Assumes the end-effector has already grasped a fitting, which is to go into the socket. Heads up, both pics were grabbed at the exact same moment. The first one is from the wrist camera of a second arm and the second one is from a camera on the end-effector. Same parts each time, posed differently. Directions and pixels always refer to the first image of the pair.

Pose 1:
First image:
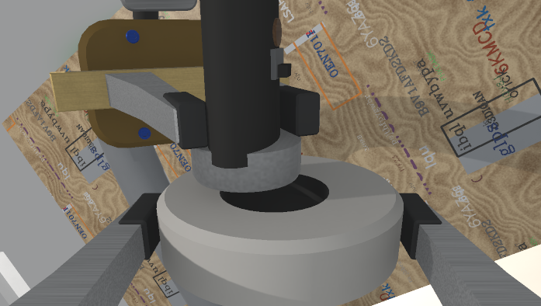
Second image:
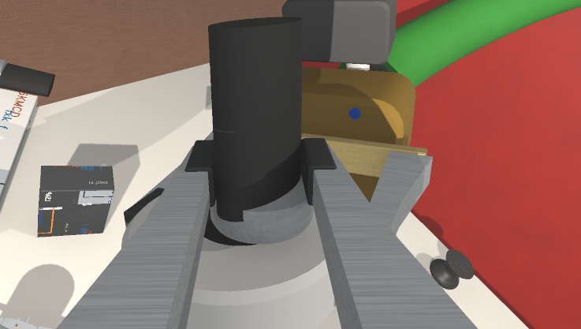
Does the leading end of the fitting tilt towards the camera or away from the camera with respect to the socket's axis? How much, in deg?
0 degrees
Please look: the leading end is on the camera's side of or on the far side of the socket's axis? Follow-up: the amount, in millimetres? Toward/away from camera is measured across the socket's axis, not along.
3.0 mm to the far side
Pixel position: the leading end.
[247, 173]
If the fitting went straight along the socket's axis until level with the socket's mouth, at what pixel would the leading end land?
[247, 186]

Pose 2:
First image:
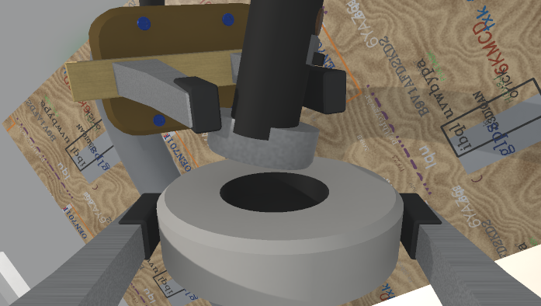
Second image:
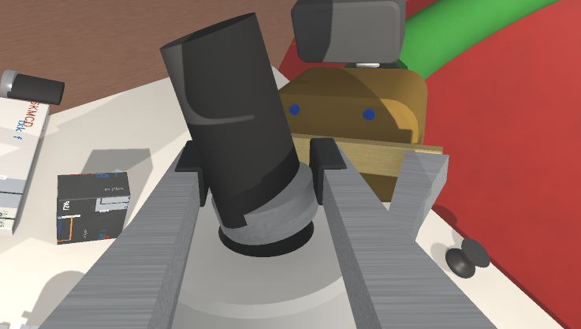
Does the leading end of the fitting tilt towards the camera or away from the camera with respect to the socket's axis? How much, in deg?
5 degrees towards
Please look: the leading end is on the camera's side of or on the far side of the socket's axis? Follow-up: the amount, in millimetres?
4.8 mm to the far side
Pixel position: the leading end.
[259, 154]
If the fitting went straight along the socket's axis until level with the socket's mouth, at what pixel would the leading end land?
[260, 183]

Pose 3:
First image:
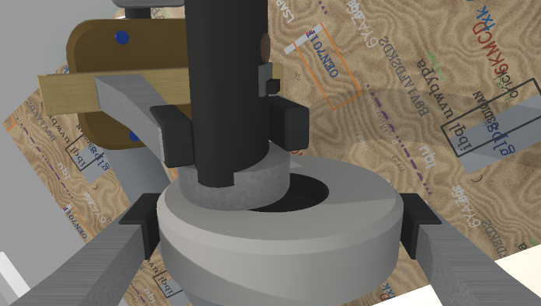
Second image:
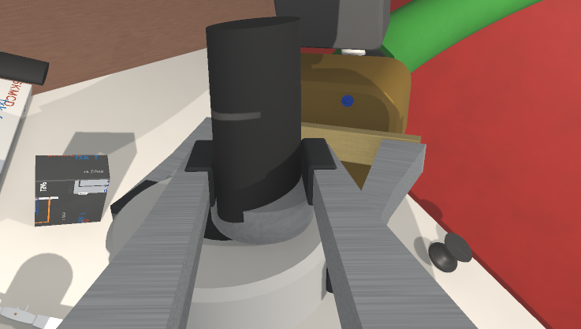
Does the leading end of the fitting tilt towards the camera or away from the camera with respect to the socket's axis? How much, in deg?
1 degree away
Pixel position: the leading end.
[235, 188]
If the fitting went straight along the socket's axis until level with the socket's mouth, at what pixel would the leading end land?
[235, 190]

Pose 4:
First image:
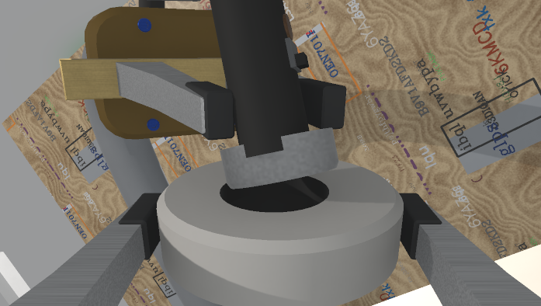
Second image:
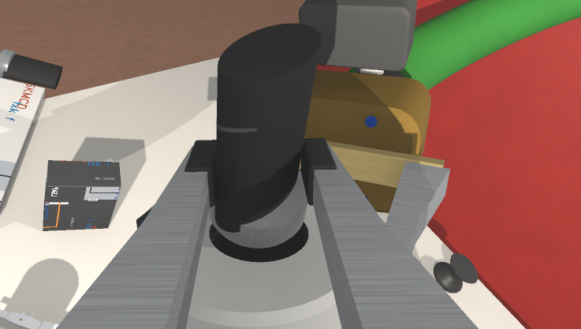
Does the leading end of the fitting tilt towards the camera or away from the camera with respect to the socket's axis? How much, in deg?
16 degrees towards
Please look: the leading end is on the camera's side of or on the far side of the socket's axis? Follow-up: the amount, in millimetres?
3.4 mm to the camera's side
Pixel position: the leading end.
[283, 177]
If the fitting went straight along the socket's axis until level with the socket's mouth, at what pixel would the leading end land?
[283, 194]

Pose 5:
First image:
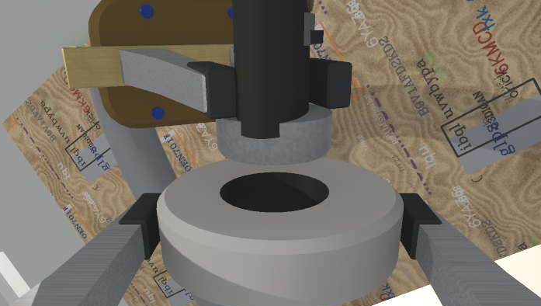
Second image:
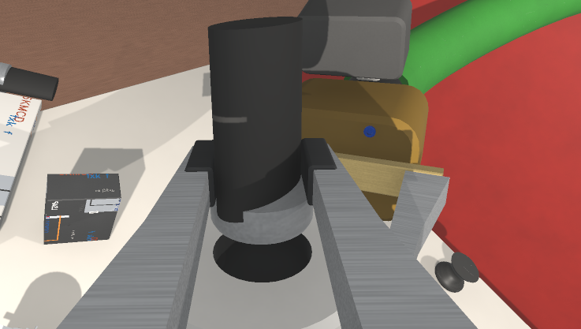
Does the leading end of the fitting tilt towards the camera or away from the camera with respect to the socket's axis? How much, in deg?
0 degrees
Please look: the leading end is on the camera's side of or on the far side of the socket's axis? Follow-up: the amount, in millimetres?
0.0 mm
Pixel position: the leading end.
[274, 148]
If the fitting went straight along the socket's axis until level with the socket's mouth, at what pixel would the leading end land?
[274, 189]
